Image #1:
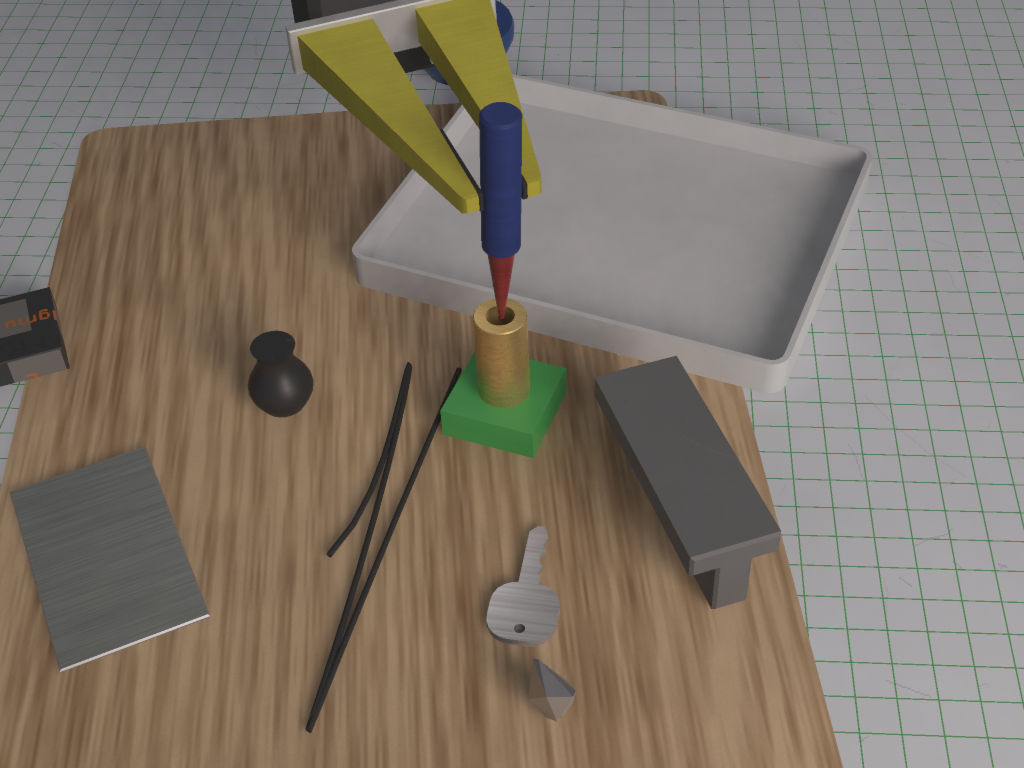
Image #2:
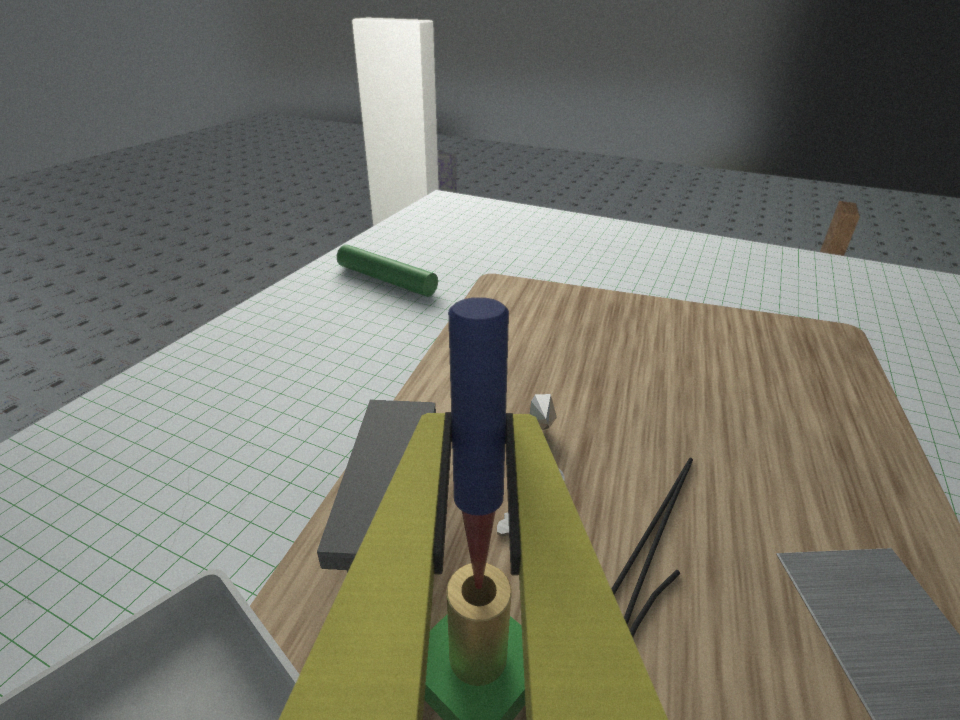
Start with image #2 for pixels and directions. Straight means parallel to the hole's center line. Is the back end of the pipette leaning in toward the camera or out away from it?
away

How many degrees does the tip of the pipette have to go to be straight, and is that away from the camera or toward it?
5°, away from the camera

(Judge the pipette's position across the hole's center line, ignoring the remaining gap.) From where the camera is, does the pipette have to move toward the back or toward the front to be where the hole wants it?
front

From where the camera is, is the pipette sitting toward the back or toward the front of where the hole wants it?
back
